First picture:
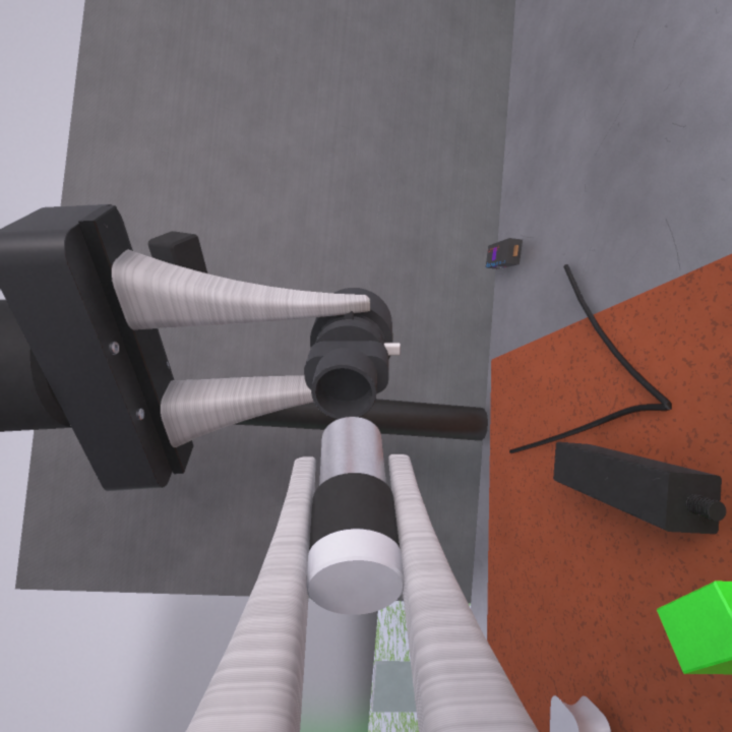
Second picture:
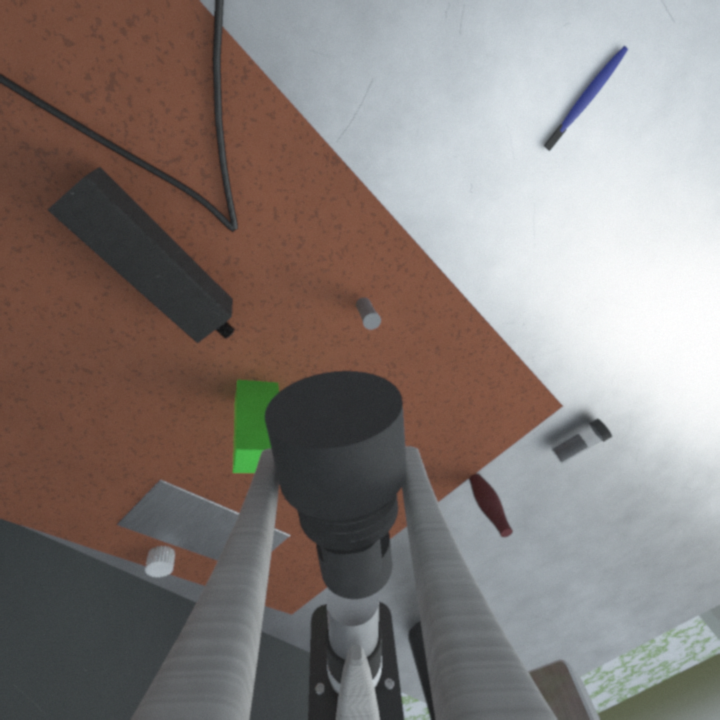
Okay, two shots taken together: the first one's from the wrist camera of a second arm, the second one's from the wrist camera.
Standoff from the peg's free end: 24.0 mm
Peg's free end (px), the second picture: (352, 599)
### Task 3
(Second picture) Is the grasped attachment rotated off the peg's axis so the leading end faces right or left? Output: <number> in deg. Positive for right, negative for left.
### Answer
+5
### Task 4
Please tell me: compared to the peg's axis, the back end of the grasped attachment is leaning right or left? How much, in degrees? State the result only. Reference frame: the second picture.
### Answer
Left, 5°
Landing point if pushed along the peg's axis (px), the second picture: (357, 605)
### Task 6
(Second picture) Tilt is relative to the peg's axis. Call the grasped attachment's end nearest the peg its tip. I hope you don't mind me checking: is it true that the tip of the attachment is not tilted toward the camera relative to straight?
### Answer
No
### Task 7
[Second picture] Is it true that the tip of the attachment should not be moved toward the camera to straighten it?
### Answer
Yes
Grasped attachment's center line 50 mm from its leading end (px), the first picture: (352, 337)
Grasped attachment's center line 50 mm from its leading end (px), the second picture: (340, 450)
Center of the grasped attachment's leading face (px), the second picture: (356, 566)
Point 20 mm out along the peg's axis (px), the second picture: (351, 566)
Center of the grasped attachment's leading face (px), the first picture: (343, 393)
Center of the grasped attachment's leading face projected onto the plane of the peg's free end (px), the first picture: (343, 436)
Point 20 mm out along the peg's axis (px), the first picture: (350, 403)
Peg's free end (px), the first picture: (351, 440)
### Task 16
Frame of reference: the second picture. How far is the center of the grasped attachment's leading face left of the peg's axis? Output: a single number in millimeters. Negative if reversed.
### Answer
-1.7
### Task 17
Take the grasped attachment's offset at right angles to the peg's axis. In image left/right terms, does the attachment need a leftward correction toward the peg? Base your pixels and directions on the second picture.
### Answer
Yes
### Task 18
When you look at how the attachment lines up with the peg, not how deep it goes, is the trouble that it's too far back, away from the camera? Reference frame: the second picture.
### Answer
No
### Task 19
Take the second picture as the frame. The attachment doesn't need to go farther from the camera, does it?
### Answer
Yes, it does.
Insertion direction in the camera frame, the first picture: [0.03, 0.54, -0.84]
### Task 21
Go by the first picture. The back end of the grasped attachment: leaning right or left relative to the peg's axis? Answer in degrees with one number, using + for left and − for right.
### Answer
-5
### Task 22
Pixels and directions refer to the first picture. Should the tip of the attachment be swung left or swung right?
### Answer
It should be swung right.
